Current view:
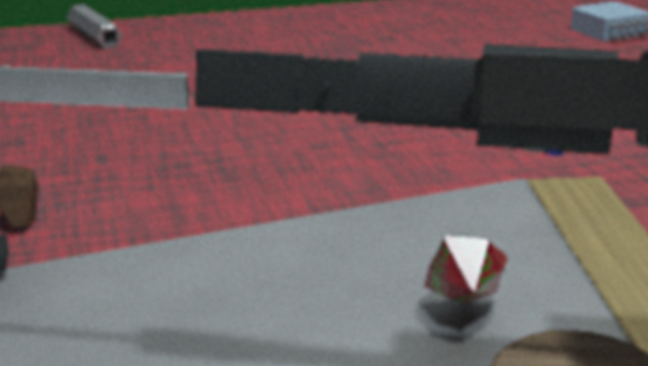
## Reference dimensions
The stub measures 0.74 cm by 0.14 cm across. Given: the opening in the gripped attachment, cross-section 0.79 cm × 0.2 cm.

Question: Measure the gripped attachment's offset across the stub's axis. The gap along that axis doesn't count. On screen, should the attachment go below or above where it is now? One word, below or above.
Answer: below

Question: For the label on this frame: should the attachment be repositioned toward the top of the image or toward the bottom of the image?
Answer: Bottom

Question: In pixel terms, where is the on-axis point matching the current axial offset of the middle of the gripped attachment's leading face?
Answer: (200, 92)

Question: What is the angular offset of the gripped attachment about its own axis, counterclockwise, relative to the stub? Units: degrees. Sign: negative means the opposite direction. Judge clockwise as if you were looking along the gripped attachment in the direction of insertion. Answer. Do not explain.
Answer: -15

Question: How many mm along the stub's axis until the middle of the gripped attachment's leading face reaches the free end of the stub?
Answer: 2.4 mm

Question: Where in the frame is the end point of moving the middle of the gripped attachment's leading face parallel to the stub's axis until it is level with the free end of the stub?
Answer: (186, 77)

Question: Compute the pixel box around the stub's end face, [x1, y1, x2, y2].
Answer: [186, 73, 190, 110]

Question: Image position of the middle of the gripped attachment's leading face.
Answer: (198, 77)

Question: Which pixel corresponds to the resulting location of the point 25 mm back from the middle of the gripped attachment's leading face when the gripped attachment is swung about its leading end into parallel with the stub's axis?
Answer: (324, 82)

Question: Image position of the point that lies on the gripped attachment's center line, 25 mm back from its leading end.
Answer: (323, 85)

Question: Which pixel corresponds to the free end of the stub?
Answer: (188, 91)

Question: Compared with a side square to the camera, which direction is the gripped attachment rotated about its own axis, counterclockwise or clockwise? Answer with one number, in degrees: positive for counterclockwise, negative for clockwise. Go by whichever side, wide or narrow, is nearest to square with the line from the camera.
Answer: 3

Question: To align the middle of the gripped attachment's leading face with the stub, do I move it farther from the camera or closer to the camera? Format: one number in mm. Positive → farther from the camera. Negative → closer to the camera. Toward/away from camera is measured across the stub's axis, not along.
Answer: 1.6
